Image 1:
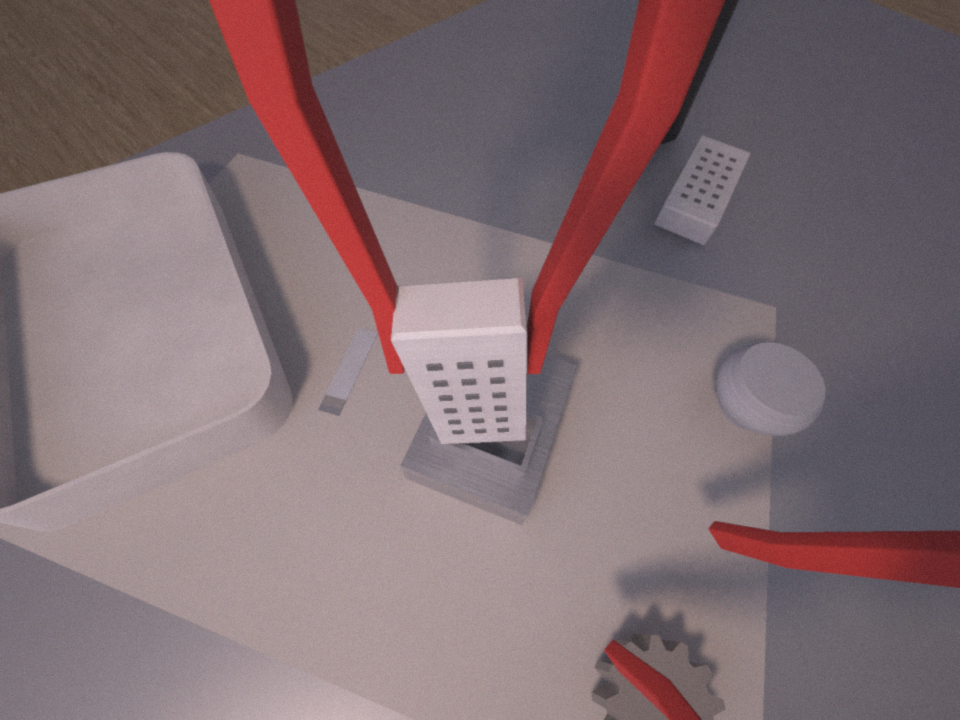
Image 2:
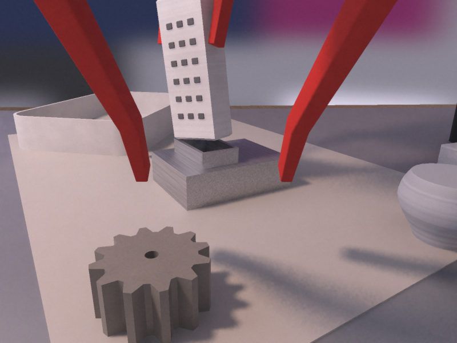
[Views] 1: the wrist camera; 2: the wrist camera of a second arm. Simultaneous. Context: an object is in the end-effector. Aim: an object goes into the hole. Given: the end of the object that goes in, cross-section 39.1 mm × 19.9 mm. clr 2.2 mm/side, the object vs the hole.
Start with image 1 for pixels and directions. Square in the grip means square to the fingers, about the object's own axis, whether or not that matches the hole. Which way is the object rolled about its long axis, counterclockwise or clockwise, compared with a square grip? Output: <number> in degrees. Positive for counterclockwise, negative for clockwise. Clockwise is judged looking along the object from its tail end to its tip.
0
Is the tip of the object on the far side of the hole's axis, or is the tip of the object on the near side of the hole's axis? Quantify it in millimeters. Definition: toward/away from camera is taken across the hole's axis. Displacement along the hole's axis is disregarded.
0.0 mm
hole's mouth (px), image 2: (204, 142)
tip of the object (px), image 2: (203, 137)
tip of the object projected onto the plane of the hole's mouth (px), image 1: (482, 425)
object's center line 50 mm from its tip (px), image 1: (472, 375)
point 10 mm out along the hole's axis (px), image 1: (487, 418)
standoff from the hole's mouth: 3.7 mm
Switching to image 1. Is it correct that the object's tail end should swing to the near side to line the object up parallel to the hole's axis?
no
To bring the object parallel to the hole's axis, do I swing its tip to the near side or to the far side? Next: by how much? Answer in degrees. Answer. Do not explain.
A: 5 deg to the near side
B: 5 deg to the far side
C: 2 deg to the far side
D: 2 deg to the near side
D
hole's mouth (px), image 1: (486, 426)
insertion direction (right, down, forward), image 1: [-0.04, 0.49, 0.87]
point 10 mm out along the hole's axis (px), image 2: (204, 129)
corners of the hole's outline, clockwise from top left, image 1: (454, 390), (536, 420), (521, 465), (435, 432)
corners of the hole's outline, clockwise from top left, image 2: (177, 138), (205, 134), (234, 147), (203, 152)
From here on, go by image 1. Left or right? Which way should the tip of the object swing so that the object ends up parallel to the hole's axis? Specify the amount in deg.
left, 7 deg
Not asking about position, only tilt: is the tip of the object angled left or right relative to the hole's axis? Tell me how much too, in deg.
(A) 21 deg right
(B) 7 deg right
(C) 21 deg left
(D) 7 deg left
B
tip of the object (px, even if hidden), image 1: (483, 423)
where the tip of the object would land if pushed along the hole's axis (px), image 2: (203, 142)
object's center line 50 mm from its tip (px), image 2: (195, 66)
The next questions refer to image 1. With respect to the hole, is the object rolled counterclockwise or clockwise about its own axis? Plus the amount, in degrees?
counterclockwise, 22 deg
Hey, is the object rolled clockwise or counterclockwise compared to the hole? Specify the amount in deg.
counterclockwise, 22 deg
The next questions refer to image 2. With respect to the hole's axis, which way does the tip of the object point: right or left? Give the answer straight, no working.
right
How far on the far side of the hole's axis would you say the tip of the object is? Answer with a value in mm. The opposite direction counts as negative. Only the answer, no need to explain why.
1.5
